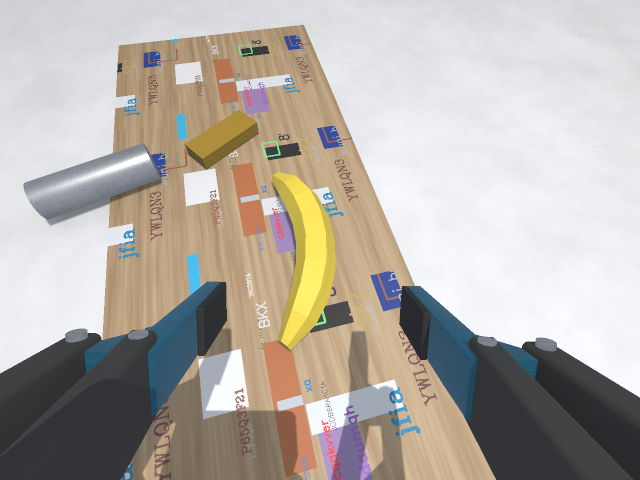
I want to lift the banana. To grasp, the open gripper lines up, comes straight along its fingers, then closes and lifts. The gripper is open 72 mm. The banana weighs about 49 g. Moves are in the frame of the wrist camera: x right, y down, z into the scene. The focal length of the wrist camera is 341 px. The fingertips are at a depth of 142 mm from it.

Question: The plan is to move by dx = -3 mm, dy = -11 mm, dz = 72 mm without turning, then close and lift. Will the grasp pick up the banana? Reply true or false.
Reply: false

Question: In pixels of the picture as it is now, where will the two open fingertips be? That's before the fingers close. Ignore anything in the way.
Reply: (253, 263) and (368, 265)

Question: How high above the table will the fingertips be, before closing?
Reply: 28 mm
